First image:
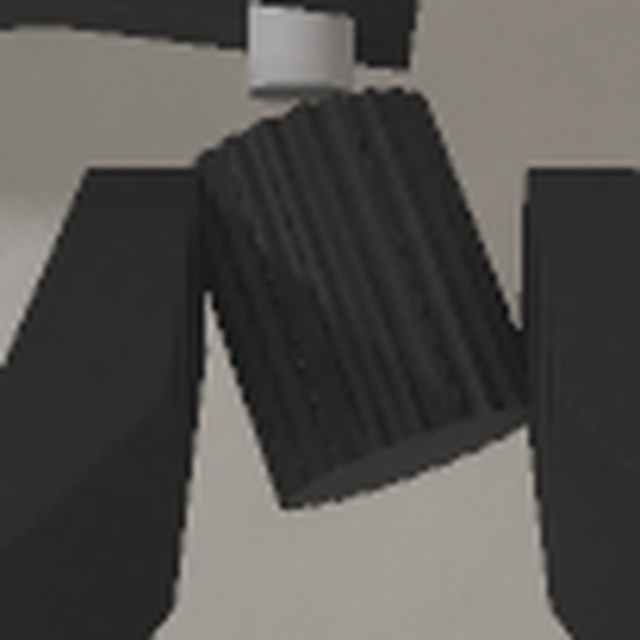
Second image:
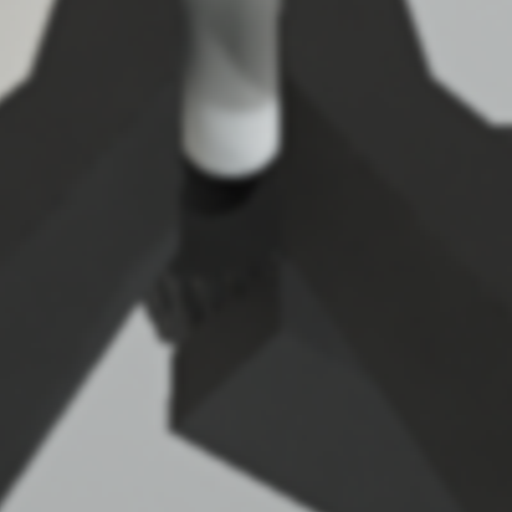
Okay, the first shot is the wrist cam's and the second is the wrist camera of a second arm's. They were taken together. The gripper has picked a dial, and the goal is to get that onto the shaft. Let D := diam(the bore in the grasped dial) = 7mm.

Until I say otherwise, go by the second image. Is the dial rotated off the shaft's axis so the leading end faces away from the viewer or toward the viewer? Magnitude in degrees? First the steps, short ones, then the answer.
Leading end at (213, 171)
20 mm back along its center line: (240, 274)
If it were straight, that would be at (214, 352)
The difference has a component of 66.8 px away from the viewer
At about 9.76 px/mm, that's 66.8 / 9.76 = 6.8 mm
Its tail end leans asin(6.8 / 20) = 20° that way, so its leading end points toward the viewer
=> 20 deg toward
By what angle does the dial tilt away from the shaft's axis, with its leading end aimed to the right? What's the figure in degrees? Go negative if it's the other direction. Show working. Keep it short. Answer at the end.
Leading end at (213, 171)
20 mm back along its center line: (240, 274)
If it were straight, that would be at (214, 352)
The difference has a component of 26.0 px to the right
At about 12.16 px/mm, that's 26.0 / 12.16 = 2.1 mm
Its tail end leans asin(2.1 / 20) = 6° that way, so its leading end points to the left
=> -6
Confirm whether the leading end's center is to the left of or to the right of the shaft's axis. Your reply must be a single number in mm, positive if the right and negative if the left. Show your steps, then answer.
Leading end at (213, 171), shaft at (230, 140)
Gap along the axis ≈ 3.2 mm
Pushed straight on, it lands at (213, 140)
Its miss has a component of 16.6 px to the left
Scale that way ≈ 13.48 px/mm
Offset = 16.6 / 13.48 = 1.2 mm
=> -1.2
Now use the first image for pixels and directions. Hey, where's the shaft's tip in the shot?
(299, 93)
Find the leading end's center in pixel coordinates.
(300, 147)
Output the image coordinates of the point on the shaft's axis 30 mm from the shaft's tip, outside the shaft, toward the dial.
(296, 587)
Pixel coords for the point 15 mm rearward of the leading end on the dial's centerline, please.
(381, 370)
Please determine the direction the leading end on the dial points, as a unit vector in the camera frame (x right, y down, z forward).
[-0.34, -0.88, 0.34]
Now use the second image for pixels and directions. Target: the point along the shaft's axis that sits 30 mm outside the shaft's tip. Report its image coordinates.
(230, 408)
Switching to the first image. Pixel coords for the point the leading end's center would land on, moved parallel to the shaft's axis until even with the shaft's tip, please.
(300, 97)
